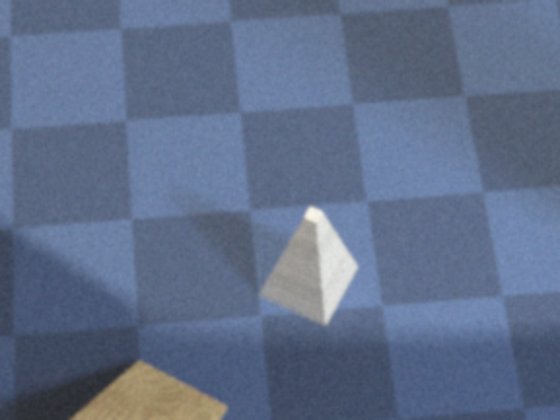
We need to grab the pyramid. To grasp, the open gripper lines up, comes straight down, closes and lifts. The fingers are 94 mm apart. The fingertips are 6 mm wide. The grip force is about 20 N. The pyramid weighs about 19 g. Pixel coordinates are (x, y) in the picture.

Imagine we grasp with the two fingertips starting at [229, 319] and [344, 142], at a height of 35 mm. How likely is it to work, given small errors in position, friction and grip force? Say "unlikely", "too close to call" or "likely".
too close to call
